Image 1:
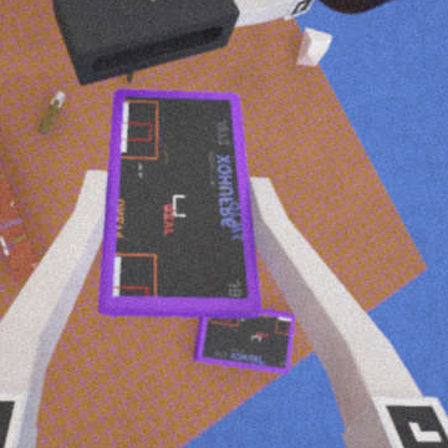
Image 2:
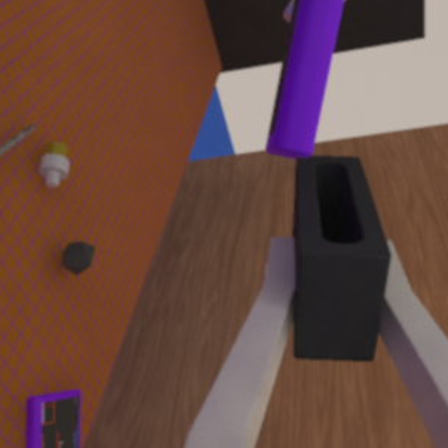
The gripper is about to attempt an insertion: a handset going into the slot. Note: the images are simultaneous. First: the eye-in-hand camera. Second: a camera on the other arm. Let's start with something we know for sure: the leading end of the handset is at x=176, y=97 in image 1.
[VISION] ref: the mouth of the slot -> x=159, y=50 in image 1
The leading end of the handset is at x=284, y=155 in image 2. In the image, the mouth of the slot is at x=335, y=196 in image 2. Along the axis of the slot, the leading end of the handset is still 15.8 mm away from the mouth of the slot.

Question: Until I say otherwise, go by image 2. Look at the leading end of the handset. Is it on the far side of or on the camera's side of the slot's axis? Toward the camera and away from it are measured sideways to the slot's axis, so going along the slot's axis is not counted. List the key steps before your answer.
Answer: Image 2: tip at x=284, y=155, slot at x=335, y=196
Image 1: tip at x=176, y=97, slot at x=159, y=50
Let g be the gap along the axis, d the offset away from image 2's camera, and s the offset to the right in image 2
s ≈ -17.4 mm
In image 2 it looks 11.3 mm out along the axis: 0.9 g + 0.43 d + 0.02 s = 11.3
In image 1 it looks -1.4 mm across the axis (right is positive): -0.92 d + 0.4 s = -1.4
Solving: g = 15.8 mm, d = -6.0 mm
=> camera's side
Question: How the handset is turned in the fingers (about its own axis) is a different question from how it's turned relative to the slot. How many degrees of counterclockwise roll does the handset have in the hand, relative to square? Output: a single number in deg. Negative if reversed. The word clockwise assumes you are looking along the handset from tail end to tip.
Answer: 2
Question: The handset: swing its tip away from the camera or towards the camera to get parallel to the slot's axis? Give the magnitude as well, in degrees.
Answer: away, 23°
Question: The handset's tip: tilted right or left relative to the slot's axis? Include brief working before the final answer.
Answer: Tip at x=284, y=155
30 mm back along its center line: x=303, y=57
If it were straight, that would be at x=288, y=55
The difference has a component of 14.0 px right
At about 3.38 px/mm, that's 14.0 / 3.38 = 4.1 mm
Its tail end leans asin(4.1 / 30) = 8° that way, so its tip points left
=> left
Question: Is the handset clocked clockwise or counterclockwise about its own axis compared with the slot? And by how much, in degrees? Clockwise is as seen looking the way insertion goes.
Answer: counterclockwise, 2°
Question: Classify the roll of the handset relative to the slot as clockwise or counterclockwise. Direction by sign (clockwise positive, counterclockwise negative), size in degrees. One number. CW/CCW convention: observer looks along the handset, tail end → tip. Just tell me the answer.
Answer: -2
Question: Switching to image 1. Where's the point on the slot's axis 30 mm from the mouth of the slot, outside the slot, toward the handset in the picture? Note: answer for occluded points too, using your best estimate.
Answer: x=184, y=107
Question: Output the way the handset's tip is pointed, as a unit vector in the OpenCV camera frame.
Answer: [0.01, -0.88, 0.47]
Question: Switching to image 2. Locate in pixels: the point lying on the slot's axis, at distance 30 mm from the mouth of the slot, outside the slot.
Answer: x=343, y=108
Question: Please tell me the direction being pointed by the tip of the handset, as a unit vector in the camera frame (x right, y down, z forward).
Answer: [-0.20, 0.97, 0.12]
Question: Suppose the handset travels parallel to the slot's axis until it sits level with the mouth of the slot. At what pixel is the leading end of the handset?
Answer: x=282, y=200
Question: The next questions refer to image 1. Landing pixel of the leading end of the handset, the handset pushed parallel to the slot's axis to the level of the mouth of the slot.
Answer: x=164, y=69
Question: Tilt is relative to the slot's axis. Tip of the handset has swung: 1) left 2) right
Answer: 2
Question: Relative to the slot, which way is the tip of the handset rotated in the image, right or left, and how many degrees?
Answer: Right, 18 degrees
